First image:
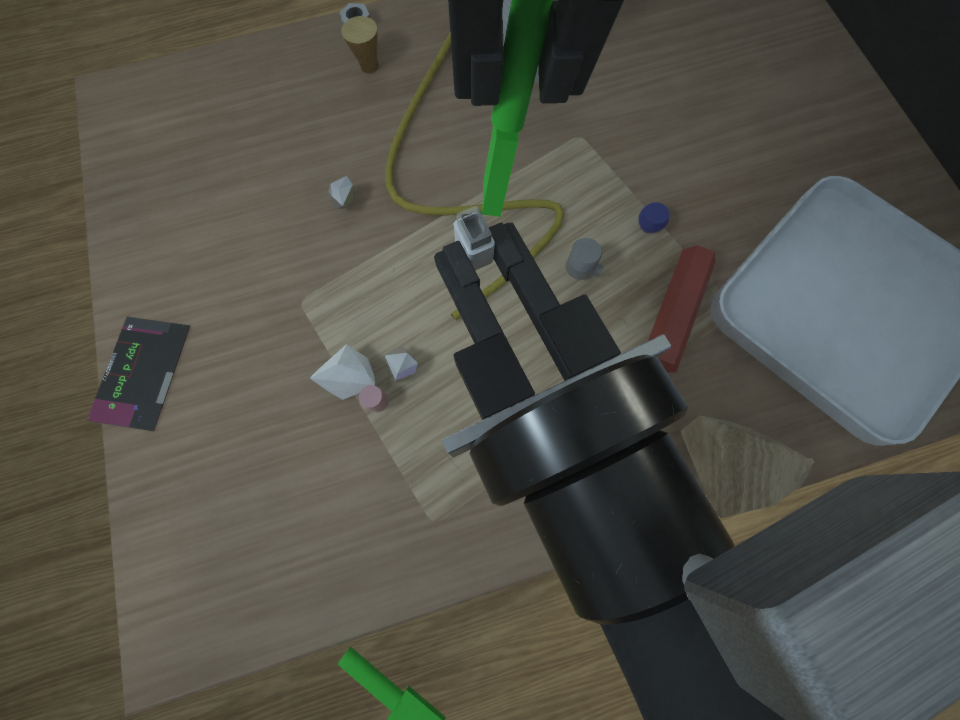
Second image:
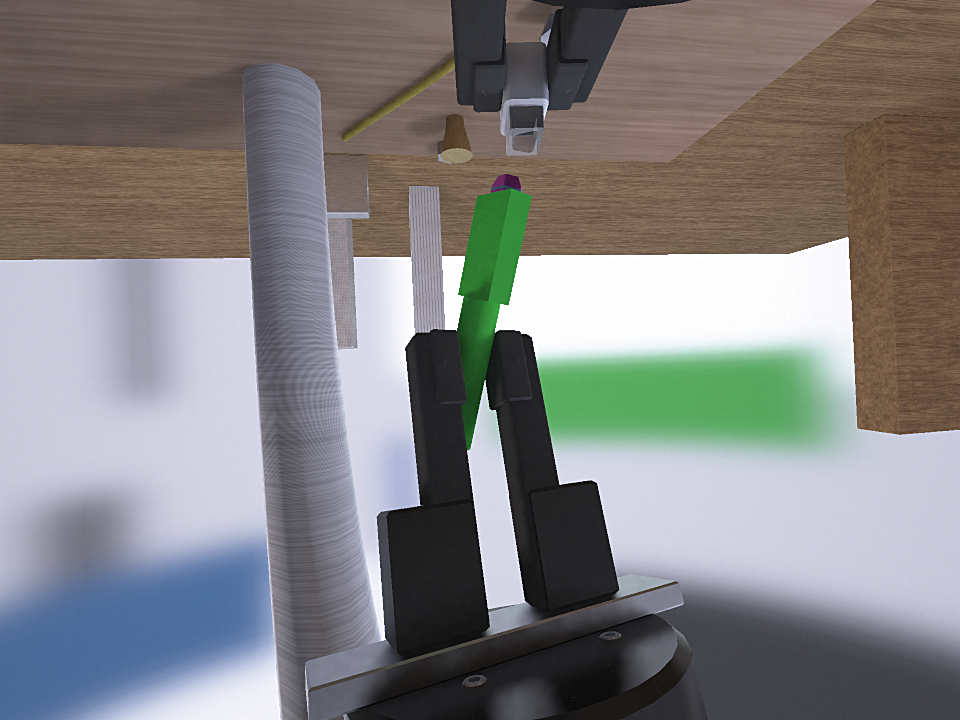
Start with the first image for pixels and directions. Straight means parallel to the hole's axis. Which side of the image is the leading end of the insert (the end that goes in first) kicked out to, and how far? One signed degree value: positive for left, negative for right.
7°

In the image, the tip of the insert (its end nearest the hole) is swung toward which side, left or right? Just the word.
left

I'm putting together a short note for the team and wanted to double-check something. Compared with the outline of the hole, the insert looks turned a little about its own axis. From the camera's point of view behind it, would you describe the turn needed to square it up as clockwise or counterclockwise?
Counterclockwise

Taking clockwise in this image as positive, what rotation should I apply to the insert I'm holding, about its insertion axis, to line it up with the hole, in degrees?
-29°

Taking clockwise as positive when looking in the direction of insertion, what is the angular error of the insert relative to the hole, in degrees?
29°

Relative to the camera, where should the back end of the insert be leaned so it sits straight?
Toward the camera

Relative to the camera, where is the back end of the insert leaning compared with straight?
Away from the camera

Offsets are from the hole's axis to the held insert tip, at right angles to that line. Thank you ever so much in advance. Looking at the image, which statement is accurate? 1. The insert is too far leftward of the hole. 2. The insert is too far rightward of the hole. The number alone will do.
2

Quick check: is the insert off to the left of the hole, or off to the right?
It's off to the right.
